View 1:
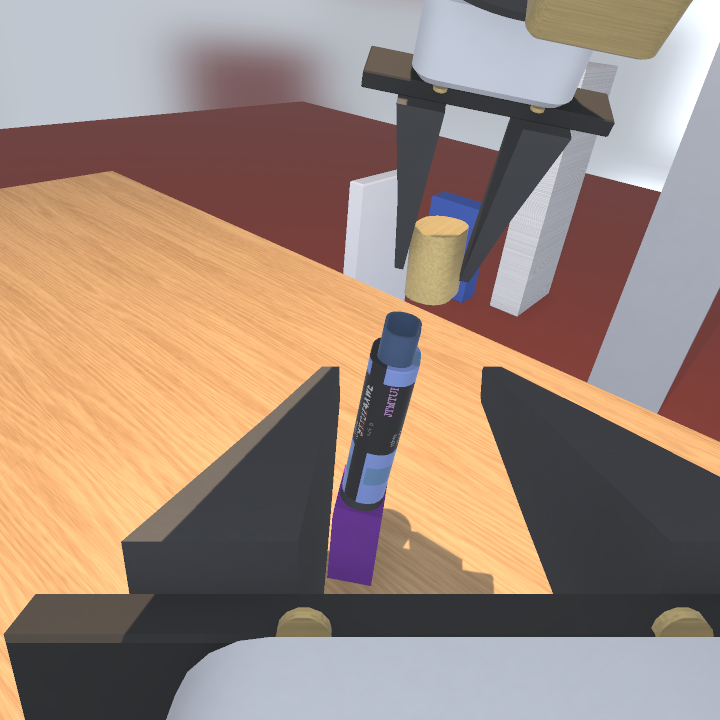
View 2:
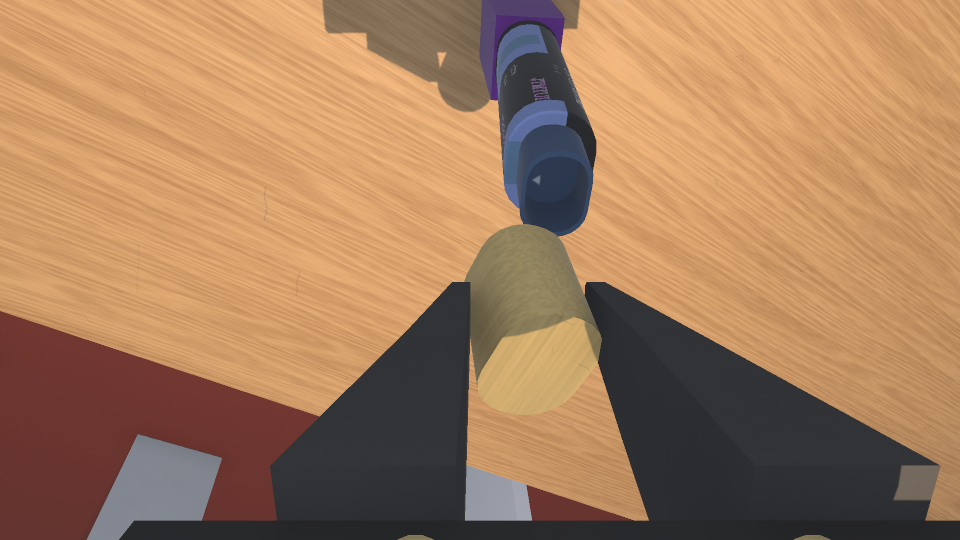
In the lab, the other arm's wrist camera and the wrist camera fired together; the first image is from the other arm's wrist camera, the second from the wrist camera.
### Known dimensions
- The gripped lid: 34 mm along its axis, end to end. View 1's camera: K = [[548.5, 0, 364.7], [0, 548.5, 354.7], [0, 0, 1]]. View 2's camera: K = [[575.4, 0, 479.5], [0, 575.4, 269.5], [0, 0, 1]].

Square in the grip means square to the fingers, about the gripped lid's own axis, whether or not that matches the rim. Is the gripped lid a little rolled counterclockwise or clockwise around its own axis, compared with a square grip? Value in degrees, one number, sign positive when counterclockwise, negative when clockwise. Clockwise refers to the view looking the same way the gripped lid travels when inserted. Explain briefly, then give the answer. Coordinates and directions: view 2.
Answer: Across its leading end, its midline runs from (473, 260) to (552, 285)
Square in the fingers, that would run from (469, 276) to (557, 270)
So it's rolled about 25° clockwise
Final answer: -25

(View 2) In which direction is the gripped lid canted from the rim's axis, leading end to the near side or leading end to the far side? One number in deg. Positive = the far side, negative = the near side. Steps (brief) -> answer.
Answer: If it were straight, the gripped lid would be seen about 37° from end-on
It's seen about 38° from end-on
Its back end leans 38 - 37 = 1° to the far side, so its leading end points to the near side
Final answer: -1

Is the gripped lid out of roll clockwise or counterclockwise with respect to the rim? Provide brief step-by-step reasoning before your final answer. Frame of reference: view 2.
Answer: Across its leading end, its midline runs from (473, 260) to (552, 285)
Matched to the rim, that would run from (469, 274) to (557, 271)
So it's rolled about 22° clockwise
Final answer: Clockwise

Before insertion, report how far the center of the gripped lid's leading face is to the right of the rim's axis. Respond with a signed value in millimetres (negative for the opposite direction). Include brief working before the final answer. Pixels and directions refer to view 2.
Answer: Leading end at (514, 273), rim at (555, 196)
Gap along the axis ≈ 12.7 mm
Pushed straight on, it lands at (511, 245)
Its miss has a component of 50.6 px left
Scale that way ≈ 3.75 px/mm
Offset = 50.6 / 3.75 = 13.5 mm
Final answer: -13.5

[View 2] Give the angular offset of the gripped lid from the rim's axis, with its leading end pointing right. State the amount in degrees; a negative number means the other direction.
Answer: -6

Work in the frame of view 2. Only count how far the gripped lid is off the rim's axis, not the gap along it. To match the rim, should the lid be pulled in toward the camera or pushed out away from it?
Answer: Pulled in
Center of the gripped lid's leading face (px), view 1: (431, 291)
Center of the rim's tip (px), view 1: (403, 324)
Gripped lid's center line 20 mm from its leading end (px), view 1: (436, 253)
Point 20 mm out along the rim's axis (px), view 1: (412, 288)
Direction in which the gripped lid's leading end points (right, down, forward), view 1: [-0.06, 0.84, 0.54]
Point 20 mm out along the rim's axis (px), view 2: (565, 237)
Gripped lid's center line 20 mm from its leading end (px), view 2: (527, 325)
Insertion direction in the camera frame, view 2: [0.00, -0.59, 0.81]
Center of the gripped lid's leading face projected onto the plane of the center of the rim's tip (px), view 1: (425, 313)

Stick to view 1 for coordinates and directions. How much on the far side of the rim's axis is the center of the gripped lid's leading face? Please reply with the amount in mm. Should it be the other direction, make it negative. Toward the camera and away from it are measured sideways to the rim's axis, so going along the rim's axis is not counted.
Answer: 16.6

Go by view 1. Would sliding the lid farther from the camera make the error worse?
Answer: Yes

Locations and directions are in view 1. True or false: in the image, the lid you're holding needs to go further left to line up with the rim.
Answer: True

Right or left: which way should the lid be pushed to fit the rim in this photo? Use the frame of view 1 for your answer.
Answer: It should be pushed to the left.

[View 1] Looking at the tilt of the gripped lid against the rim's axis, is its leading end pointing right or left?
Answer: Right

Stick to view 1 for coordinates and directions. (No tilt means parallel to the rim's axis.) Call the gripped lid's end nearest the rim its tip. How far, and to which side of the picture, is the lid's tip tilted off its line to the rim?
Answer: 7° to the right
